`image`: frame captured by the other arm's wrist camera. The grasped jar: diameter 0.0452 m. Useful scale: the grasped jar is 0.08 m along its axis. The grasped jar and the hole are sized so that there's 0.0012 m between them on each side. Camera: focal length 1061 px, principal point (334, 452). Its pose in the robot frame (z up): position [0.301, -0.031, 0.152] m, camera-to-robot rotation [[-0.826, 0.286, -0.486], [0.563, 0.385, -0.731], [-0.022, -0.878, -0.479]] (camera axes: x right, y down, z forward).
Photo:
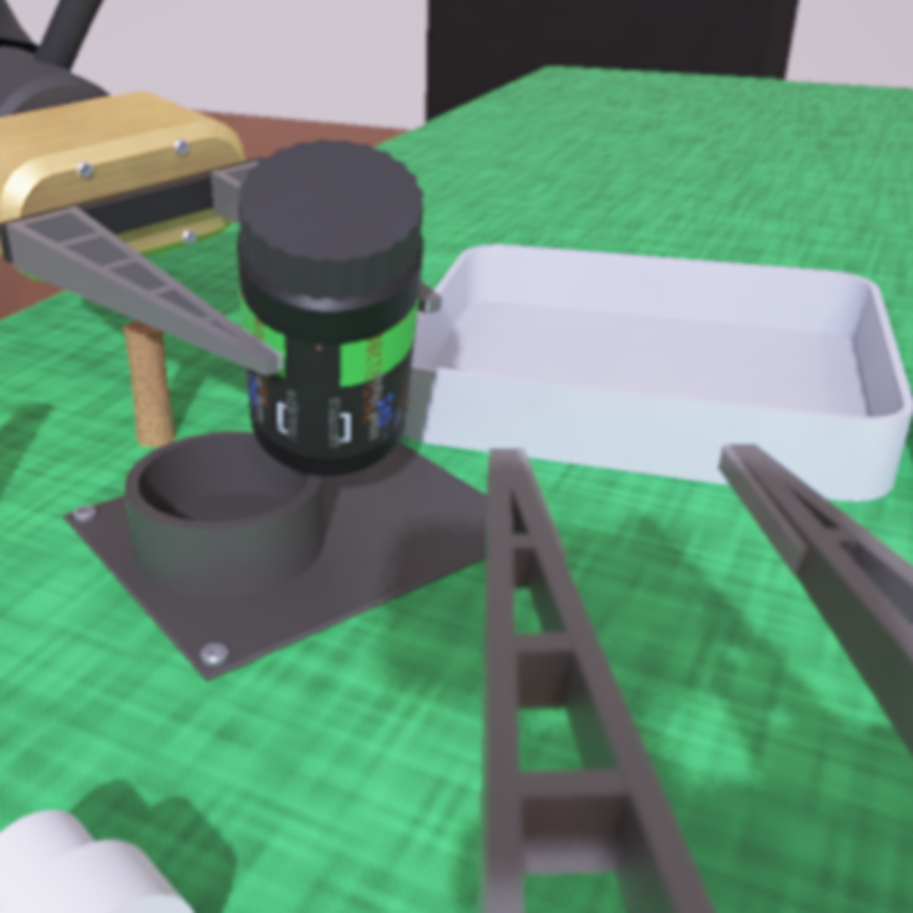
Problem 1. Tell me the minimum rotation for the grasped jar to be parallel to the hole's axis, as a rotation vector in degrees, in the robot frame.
[21, -12, 0]

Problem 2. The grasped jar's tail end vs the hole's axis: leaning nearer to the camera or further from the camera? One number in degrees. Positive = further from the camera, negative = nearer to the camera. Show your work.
If it were straight, the grasped jar would be seen about 63° from end-on
It's seen about 39° from end-on
Its tail end leans 63 - 39 = 24° nearer to the camera, so its lower end points further from the camera
Answer: -24

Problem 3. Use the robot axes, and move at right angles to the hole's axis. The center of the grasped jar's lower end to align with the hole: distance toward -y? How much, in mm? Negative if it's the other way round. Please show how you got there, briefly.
Move to the right ≈ -30.5 mm, along [-0.87, 0.50, 0.00]
Move further from the camera ≈ -16.1 mm, along [-0.50, -0.87, 0.00]
y: -30.5 × 0.5 + -16.1 × -0.87 = -1.2 mm
Answer: 1.2

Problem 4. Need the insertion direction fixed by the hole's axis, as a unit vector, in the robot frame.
[0.00, 0.00, -1.00]

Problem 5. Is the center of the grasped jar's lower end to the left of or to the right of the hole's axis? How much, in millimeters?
30.5 mm right

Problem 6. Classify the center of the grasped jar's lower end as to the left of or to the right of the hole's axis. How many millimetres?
30.5 mm right

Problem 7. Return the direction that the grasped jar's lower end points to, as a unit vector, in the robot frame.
[-0.20, -0.36, -0.91]

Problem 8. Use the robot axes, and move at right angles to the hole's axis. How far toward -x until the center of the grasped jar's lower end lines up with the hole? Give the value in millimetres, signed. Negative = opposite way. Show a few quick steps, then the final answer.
Move to the right ≈ -30.5 mm, along [-0.87, 0.50, 0.00]
Move further from the camera ≈ -16.1 mm, along [-0.50, -0.87, 0.00]
x: -30.5 × -0.87 + -16.1 × -0.5 = 34.6 mm
Answer: -34.6

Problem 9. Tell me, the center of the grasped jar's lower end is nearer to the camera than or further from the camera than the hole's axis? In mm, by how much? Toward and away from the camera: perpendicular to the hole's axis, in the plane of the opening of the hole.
16.1 mm further

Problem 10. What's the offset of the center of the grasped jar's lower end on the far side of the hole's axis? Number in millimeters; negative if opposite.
16.1
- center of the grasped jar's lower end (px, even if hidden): (327, 417)
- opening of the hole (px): (223, 476)
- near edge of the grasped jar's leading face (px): (333, 474)
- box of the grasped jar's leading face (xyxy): [257, 364, 398, 474]
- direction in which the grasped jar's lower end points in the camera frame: [-0.01, 0.60, 0.80]
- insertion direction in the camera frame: [0.02, 0.88, 0.48]
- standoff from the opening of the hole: 8.6 mm
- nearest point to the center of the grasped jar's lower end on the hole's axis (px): (221, 449)
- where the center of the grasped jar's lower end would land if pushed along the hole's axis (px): (328, 443)
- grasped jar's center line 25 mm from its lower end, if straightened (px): (325, 337)
